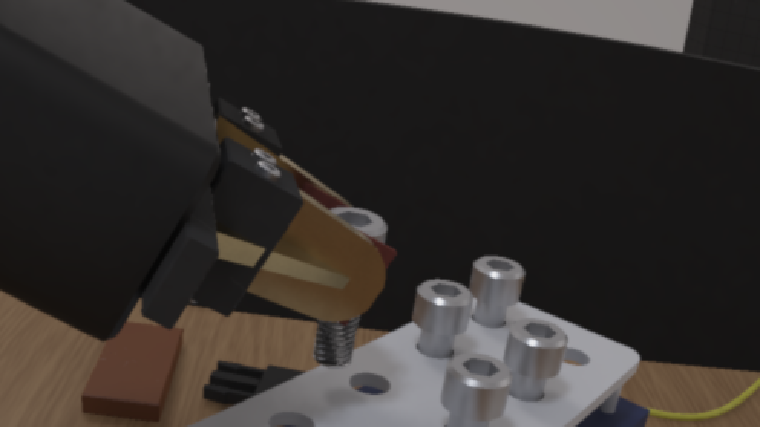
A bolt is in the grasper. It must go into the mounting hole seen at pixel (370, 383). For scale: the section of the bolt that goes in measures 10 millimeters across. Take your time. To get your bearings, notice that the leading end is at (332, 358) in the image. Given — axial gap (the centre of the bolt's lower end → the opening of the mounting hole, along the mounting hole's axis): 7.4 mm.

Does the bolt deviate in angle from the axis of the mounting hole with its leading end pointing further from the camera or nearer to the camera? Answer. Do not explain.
Further

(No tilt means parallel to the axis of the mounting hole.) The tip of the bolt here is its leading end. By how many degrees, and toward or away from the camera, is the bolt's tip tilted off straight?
3 degrees, away from the camera.

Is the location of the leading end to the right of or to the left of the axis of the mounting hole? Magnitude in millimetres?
Left, 10.3 mm

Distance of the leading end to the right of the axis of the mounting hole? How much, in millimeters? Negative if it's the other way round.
-10.3

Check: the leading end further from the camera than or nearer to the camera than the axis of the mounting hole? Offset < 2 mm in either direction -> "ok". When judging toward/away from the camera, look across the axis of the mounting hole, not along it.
Nearer

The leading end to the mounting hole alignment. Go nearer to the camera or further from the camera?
Further
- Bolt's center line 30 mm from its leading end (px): (349, 249)
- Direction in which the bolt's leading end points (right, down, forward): [-0.14, 0.91, 0.40]
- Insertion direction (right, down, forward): [-0.12, 0.93, 0.36]
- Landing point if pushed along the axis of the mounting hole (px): (328, 384)
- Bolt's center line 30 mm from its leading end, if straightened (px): (347, 246)
